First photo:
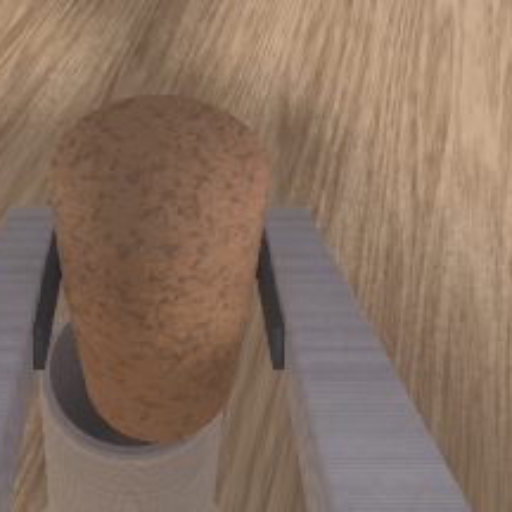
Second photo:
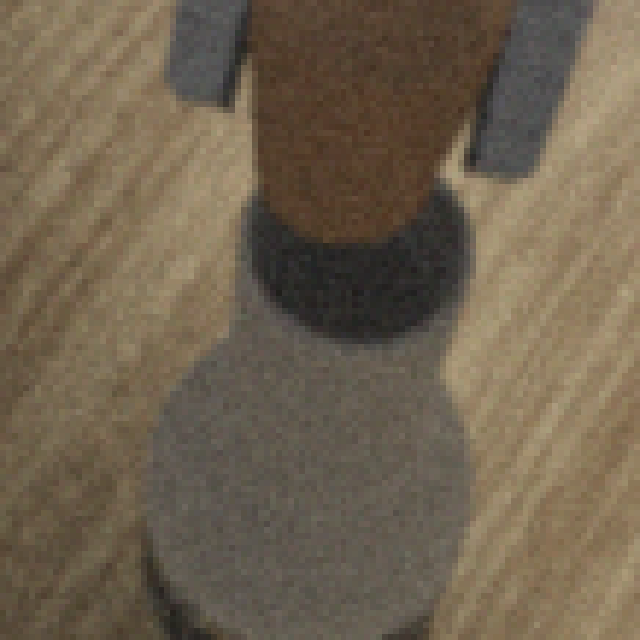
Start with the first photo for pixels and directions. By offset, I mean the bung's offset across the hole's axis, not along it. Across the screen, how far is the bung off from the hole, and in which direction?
3.1 mm to the right

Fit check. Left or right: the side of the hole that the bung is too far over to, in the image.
Right

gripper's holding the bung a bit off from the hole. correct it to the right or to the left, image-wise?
to the left

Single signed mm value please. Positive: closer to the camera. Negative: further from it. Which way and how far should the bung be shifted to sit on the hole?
-4.8

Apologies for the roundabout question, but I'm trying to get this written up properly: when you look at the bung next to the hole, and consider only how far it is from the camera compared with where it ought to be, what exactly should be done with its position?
Move it farther from the camera
